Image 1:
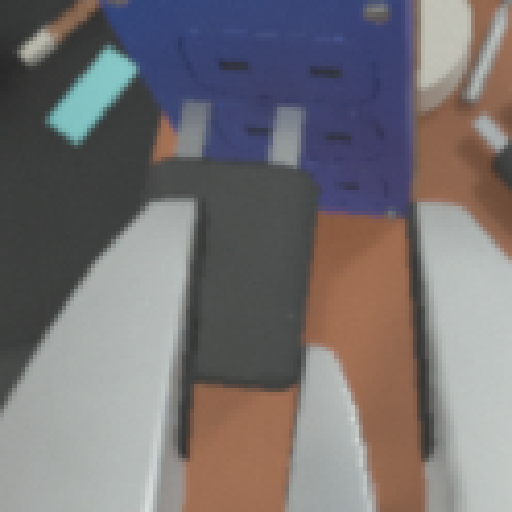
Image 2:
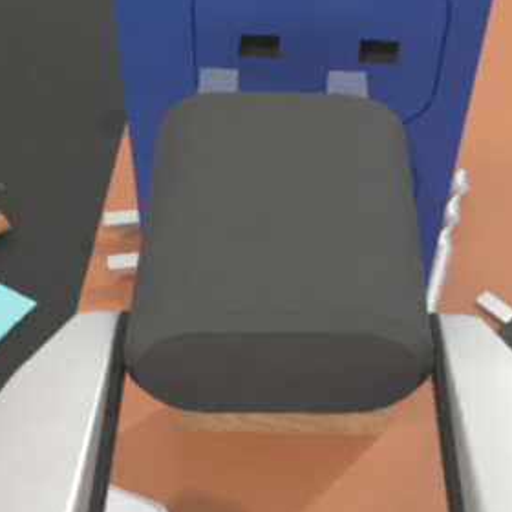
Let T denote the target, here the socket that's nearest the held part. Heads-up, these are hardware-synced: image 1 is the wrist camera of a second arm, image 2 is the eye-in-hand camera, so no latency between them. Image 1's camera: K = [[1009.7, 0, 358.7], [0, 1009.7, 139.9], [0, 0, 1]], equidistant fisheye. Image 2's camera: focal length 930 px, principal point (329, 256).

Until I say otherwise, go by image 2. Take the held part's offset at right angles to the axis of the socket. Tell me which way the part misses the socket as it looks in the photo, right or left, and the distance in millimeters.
Left, 6 millimeters

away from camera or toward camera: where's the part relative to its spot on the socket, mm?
toward camera, 1 mm

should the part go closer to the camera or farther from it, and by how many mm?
farther from the camera, 1 mm
